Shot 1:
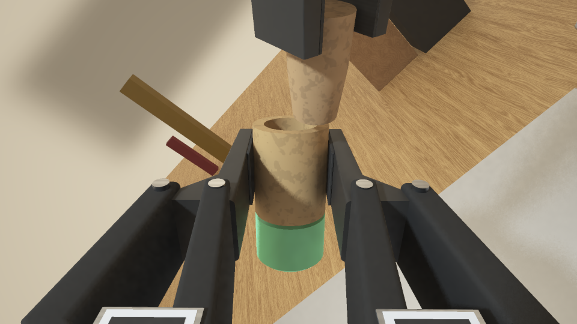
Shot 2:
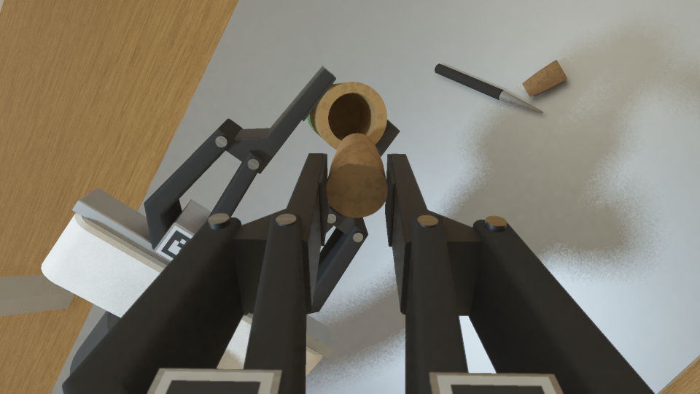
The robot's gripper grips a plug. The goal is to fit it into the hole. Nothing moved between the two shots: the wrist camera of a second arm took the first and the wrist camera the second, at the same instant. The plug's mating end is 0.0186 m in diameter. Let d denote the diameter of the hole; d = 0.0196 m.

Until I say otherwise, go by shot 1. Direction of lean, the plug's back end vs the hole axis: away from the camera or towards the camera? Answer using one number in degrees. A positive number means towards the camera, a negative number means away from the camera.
+18.1
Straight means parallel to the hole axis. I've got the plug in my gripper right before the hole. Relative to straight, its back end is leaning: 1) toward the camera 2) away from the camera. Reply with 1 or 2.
1
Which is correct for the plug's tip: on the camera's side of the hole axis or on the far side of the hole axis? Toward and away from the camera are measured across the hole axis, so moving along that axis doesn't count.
Camera's side
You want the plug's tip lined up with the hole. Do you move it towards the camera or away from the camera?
Away
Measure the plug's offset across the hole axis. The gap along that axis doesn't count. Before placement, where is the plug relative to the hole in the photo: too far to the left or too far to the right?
It's too far to the right.
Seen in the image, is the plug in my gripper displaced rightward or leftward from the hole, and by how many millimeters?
Rightward, 8.3 mm
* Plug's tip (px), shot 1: (314, 113)
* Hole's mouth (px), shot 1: (290, 123)
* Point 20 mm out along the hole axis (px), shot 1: (290, 67)
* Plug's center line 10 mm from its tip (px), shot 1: (316, 86)
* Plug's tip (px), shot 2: (357, 151)
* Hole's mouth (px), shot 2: (352, 118)
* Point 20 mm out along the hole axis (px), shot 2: (363, 121)
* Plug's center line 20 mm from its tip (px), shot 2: (357, 173)
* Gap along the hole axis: 5.7 mm
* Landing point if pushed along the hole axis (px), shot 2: (354, 149)
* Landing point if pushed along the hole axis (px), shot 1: (314, 130)
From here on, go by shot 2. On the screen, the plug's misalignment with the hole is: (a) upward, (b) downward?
(b) downward
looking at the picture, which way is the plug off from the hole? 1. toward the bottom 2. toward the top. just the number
1
